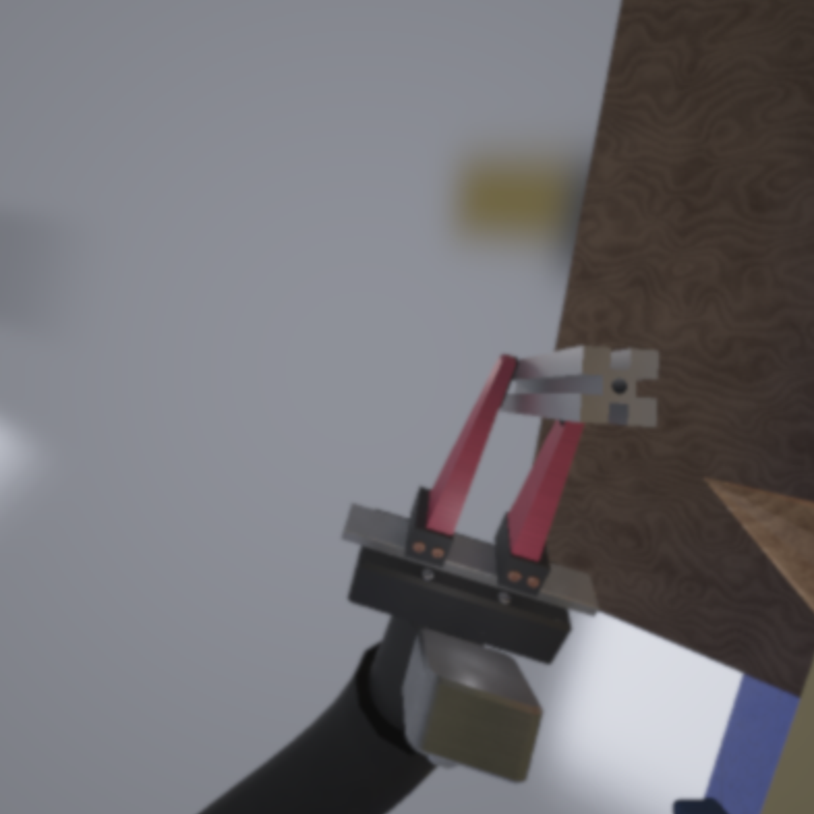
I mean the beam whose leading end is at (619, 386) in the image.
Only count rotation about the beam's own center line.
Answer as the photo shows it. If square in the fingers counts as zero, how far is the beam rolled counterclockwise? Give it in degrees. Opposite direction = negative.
12

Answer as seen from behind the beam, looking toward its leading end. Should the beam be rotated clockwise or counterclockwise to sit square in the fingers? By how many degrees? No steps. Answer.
Counterclockwise, 12 deg

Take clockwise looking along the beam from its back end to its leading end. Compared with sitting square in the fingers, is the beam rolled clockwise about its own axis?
Yes
